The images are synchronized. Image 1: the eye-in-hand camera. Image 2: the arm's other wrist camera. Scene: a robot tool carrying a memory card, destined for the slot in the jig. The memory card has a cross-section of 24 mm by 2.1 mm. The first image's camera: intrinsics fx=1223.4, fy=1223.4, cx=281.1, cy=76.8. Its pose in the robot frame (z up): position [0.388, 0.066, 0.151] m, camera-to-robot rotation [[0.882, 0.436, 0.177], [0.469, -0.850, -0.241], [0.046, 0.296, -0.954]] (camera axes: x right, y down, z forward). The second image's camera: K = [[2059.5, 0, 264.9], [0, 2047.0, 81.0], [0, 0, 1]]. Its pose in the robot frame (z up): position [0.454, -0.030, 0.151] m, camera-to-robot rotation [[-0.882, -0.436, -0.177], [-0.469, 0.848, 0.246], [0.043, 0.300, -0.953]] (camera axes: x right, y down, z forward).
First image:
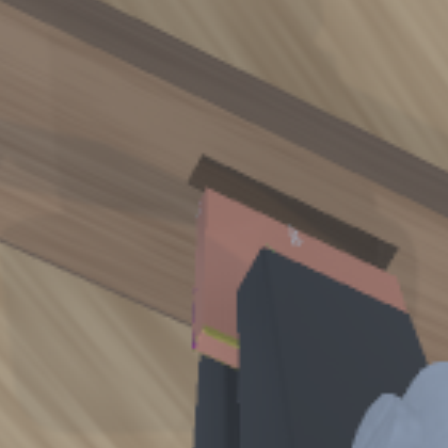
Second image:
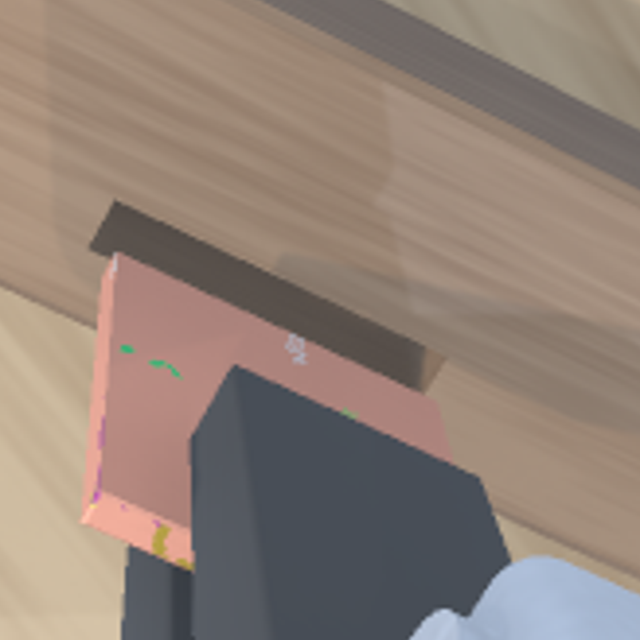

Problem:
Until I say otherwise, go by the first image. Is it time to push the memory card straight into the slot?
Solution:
Yes. It's lined up and straight, so slide it straight in.
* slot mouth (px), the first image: (294, 216)
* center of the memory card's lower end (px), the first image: (298, 240)
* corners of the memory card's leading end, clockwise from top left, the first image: (206, 187), (396, 276), (387, 291), (198, 202)
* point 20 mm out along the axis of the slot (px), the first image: (305, 296)
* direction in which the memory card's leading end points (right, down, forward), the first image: [-0.05, -0.29, 0.95]
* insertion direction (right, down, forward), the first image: [-0.05, -0.30, 0.95]
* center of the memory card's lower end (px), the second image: (271, 339)
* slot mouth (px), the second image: (269, 303)
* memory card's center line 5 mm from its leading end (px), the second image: (275, 372)
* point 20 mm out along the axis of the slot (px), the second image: (285, 437)
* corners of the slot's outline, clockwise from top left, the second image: (114, 199), (447, 356), (419, 403), (87, 249)
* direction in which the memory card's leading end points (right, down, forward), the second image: [-0.04, -0.30, 0.95]
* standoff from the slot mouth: 6.2 mm
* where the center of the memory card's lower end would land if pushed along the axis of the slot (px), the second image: (267, 301)
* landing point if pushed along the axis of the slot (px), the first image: (295, 217)

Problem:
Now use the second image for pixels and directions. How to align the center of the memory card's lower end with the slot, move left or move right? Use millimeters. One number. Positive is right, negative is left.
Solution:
+0.1

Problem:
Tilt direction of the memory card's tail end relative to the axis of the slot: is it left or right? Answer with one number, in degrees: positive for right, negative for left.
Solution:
0
